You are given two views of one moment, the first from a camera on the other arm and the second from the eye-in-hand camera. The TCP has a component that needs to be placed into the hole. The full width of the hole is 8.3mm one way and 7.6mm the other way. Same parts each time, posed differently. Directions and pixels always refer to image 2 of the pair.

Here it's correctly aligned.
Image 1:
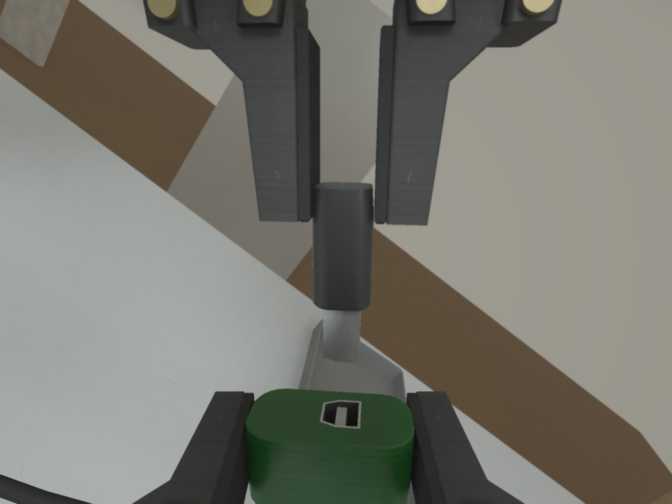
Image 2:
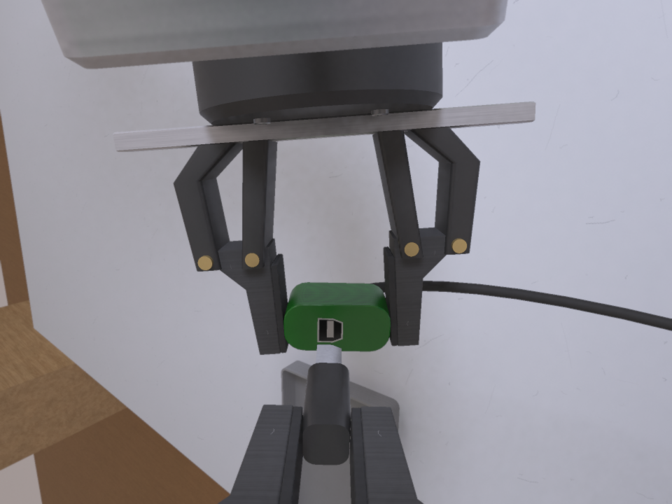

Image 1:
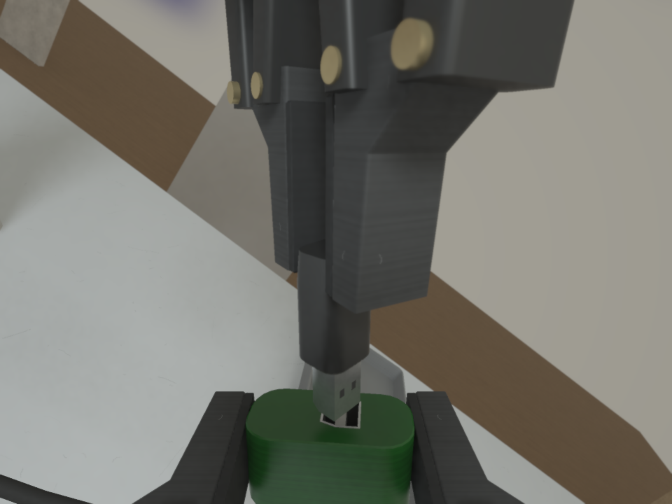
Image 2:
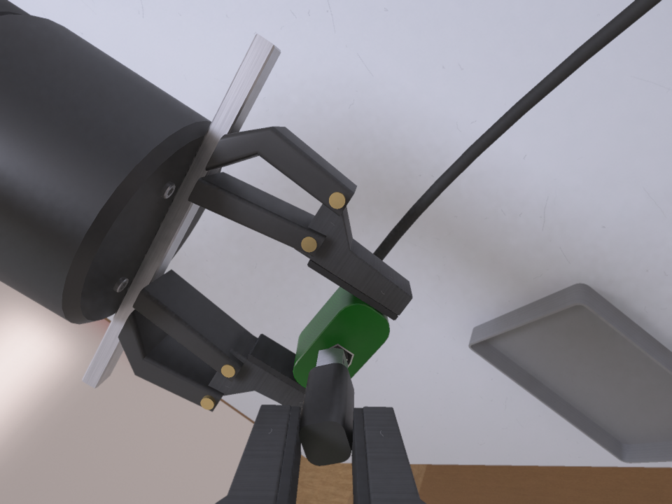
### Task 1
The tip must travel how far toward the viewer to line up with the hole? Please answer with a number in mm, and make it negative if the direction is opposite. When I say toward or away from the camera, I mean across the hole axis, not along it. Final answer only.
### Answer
-2.4

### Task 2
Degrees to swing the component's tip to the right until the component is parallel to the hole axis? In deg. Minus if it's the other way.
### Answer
-3

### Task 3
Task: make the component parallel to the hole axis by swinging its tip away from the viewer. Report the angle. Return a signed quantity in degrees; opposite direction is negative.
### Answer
-2
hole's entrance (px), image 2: (337, 358)
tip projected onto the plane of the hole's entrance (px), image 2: (334, 351)

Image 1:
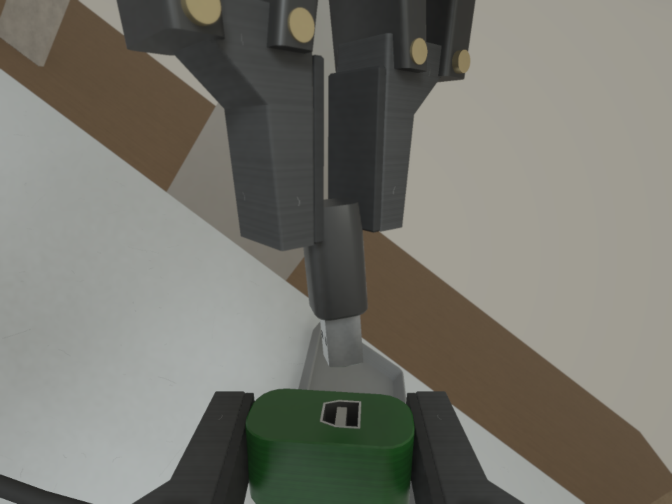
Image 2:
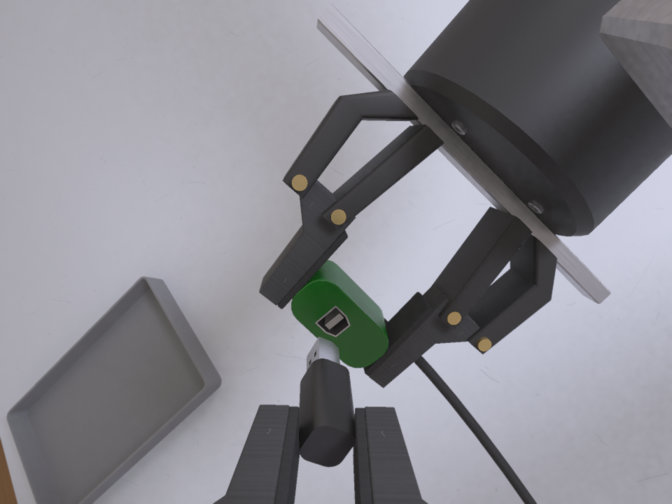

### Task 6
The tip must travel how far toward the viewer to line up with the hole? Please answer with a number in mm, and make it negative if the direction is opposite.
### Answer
3.3

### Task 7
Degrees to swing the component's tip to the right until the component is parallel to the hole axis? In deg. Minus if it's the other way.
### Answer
3

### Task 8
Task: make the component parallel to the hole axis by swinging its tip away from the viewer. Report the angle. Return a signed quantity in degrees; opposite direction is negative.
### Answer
4
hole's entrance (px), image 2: (334, 322)
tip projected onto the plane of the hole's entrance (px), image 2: (324, 331)
